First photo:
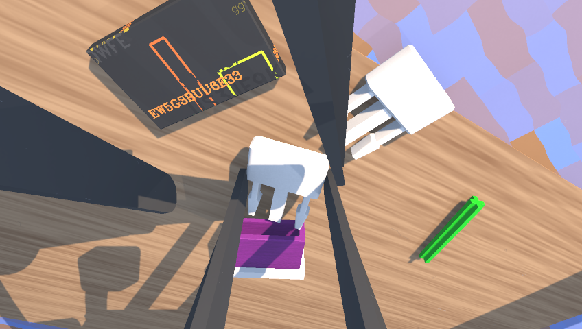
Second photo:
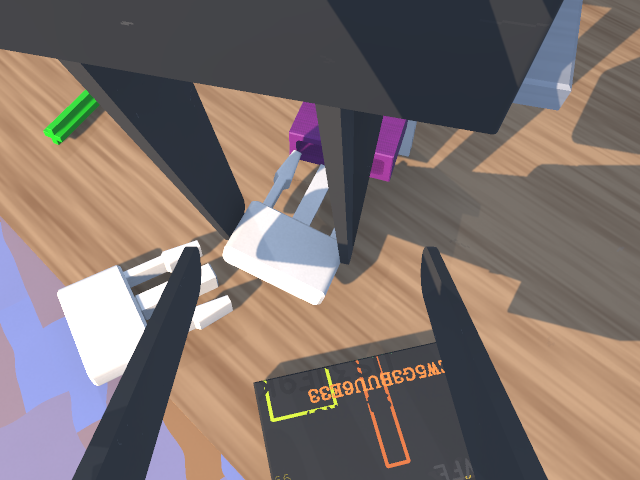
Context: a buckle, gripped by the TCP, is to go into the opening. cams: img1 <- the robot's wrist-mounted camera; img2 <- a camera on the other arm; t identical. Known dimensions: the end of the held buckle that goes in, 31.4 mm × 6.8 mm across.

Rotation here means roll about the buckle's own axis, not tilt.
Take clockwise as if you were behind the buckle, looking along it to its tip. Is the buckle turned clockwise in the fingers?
Yes
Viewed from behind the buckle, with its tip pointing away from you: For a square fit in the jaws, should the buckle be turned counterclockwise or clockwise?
Counterclockwise
